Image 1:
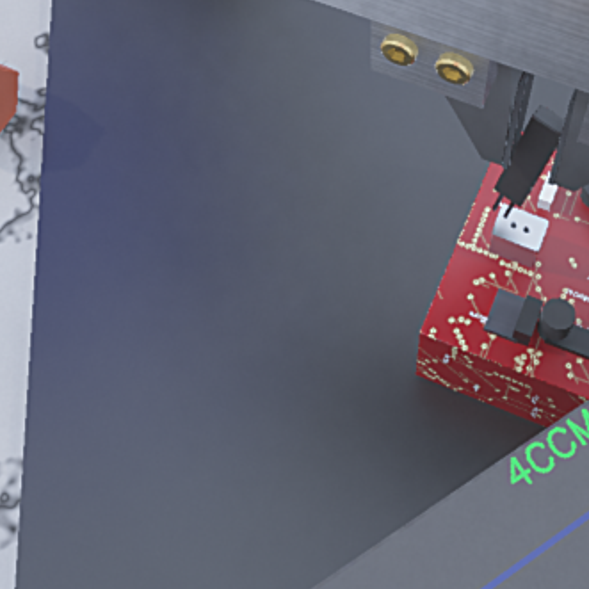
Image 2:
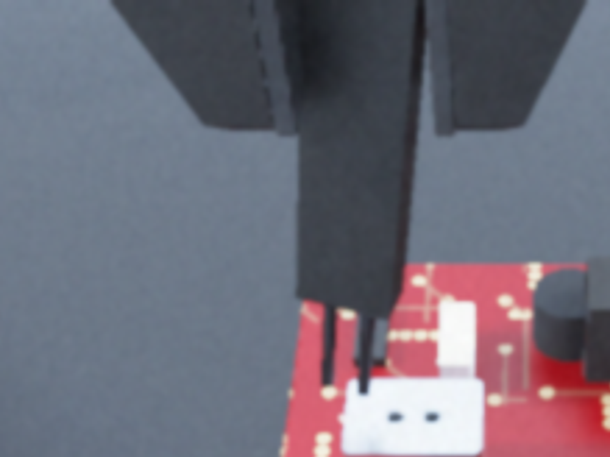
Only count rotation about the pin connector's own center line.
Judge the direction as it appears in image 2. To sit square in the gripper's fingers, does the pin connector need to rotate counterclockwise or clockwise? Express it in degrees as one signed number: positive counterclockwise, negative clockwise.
11
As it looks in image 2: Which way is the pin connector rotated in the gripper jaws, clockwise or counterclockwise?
Clockwise
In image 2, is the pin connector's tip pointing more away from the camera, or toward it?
Away
